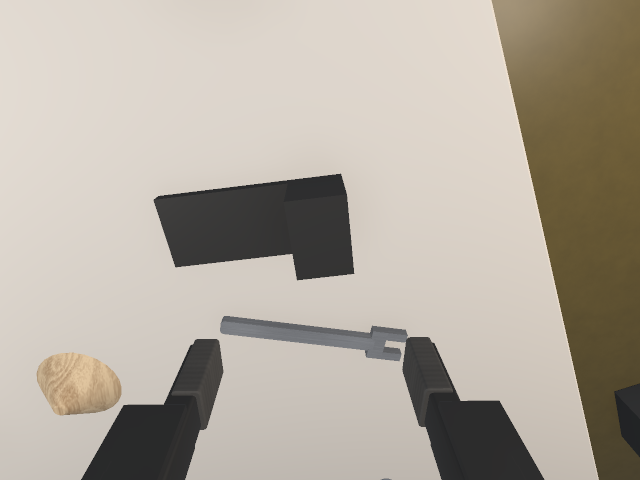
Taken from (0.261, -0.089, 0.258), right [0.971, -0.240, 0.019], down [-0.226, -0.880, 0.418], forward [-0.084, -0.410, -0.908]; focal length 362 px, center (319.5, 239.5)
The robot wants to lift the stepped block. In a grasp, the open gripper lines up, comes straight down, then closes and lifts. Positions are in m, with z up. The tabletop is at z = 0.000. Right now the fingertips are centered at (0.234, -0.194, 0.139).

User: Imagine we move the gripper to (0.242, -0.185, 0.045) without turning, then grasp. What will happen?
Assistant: It's held firmly, and lifts cleanly.

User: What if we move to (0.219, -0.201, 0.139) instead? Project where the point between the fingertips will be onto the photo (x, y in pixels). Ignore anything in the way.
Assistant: (283, 375)

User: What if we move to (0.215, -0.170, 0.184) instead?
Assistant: (229, 417)
